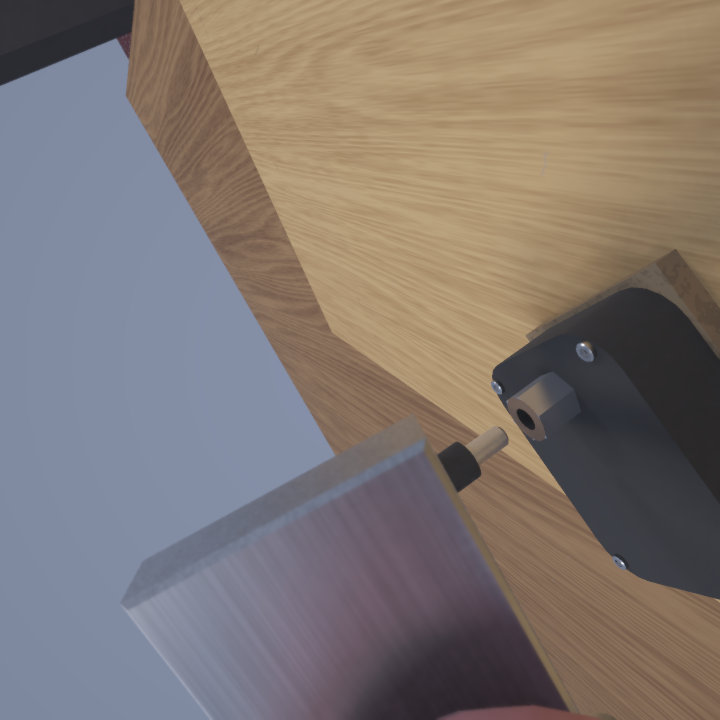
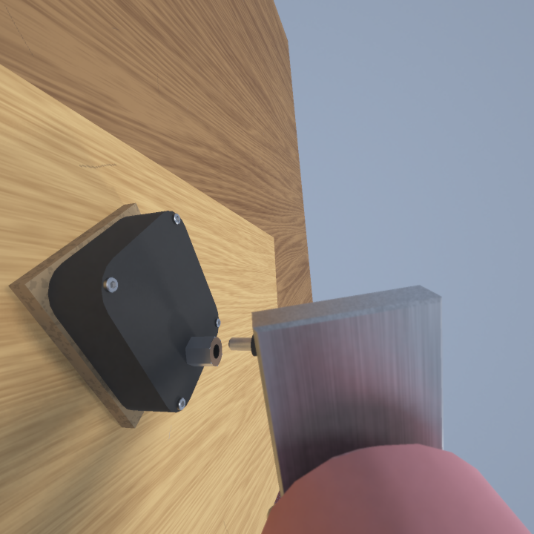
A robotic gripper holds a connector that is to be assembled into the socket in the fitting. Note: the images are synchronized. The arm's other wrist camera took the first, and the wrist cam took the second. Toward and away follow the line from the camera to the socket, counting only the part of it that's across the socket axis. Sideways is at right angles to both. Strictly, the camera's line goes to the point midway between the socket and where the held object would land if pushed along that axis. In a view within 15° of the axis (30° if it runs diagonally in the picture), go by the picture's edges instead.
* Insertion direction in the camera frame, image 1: [0.81, -0.53, 0.26]
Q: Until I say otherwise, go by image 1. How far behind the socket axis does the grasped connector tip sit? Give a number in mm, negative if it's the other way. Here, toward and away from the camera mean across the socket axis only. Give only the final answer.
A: 4.0
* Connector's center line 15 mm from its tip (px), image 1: (453, 468)
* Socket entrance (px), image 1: (525, 419)
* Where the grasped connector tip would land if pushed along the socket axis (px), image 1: (518, 421)
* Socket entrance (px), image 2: (216, 351)
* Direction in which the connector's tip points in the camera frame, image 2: [-0.96, 0.04, 0.26]
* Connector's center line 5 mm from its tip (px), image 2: (241, 344)
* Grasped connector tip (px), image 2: (230, 343)
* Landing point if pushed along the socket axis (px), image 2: (219, 343)
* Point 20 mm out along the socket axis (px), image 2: (261, 351)
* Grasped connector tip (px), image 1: (502, 433)
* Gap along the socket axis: 5.2 mm
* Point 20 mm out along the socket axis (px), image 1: (460, 469)
